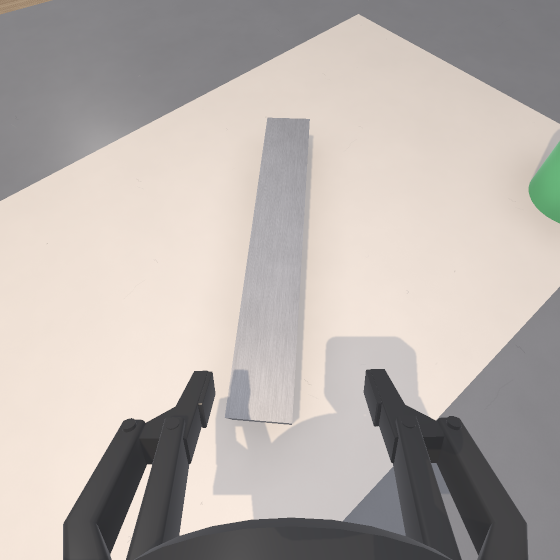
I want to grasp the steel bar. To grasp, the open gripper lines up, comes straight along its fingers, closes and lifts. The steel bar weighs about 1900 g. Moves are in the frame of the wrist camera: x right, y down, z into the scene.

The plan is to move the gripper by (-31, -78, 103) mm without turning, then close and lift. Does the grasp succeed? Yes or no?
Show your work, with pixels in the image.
Open fingertips: (201, 235) and (287, 233)
Their height above the table: 17 mm
Way in: a finger hits the steel bar at (291, 250).
Answer: No

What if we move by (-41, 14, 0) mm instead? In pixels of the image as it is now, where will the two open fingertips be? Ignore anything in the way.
(121, 415) and (270, 414)

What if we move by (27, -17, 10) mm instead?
(277, 339) and (418, 338)
